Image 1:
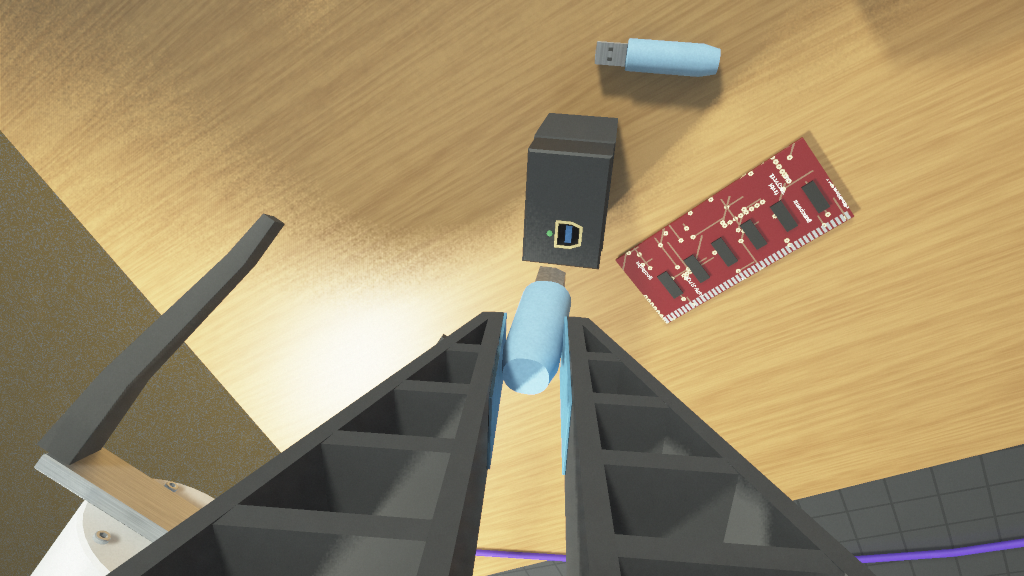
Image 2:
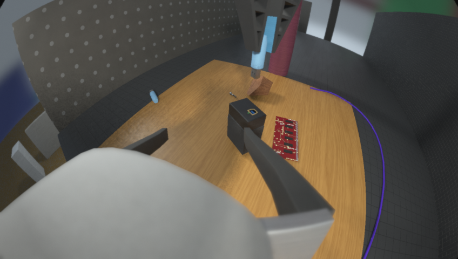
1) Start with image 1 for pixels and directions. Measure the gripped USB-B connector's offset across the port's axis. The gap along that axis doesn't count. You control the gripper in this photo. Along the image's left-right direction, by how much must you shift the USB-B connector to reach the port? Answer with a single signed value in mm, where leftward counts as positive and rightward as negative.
-1 mm

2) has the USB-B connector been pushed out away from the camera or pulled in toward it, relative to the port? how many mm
pulled in toward the camera, 4 mm
